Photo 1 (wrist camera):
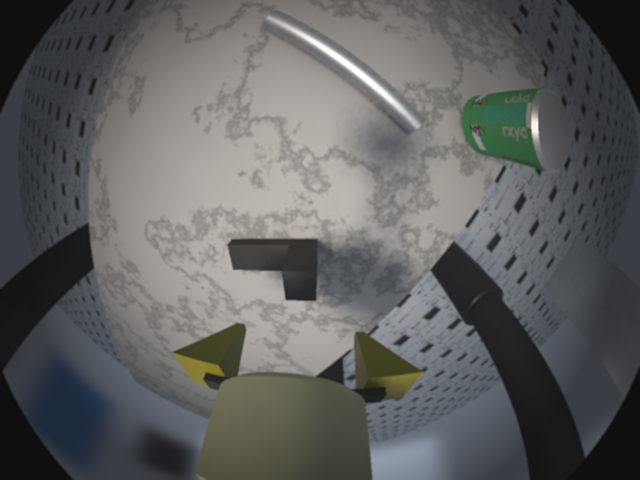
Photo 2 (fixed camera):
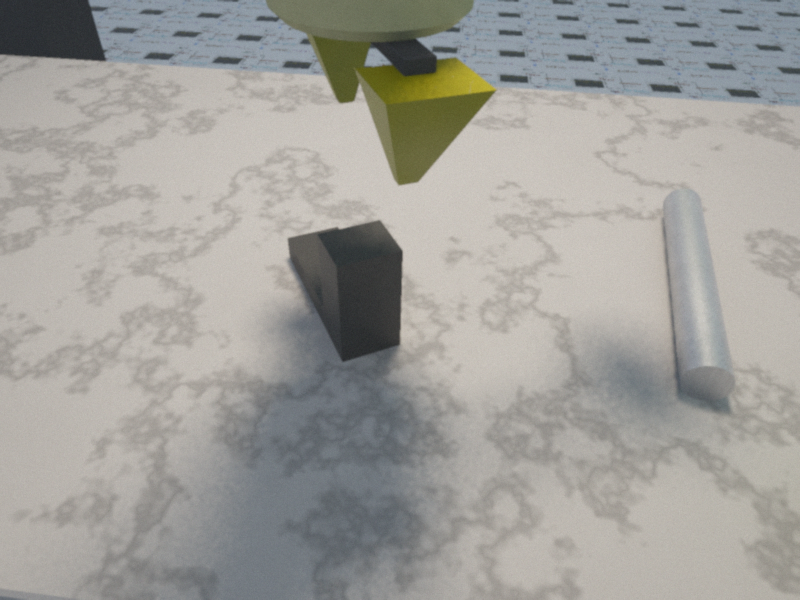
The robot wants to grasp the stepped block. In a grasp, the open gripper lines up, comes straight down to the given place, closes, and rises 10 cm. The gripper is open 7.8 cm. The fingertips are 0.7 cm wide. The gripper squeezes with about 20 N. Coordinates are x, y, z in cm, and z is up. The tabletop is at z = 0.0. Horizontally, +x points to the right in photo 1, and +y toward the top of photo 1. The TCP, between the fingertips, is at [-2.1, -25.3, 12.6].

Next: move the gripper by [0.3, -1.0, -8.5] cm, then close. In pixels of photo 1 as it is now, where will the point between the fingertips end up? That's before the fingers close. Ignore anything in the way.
[310, 274]

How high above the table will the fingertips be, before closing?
4.1 cm

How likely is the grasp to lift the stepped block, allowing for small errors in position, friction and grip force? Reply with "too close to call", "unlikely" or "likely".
likely
